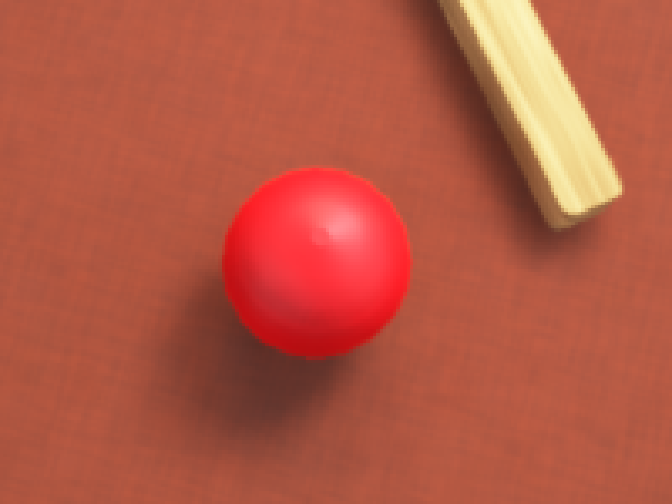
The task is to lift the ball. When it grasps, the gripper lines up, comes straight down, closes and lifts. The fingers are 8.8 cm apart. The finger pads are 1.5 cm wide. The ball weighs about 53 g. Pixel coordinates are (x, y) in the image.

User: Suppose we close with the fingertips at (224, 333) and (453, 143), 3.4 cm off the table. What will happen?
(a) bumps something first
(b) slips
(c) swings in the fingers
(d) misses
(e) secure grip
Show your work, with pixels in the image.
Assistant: Way in: clear.
The fingers overlap it by 2.2 cm from their tips.
Width at the pads: 5.3 cm
Once gripped, the pads press on it about 10° from head-on.
Weight: about 53 g
Center of mass: (315, 263), 0.1 cm horizontally from the middle of where it's gripped
The pads can hold that.
Answer: e
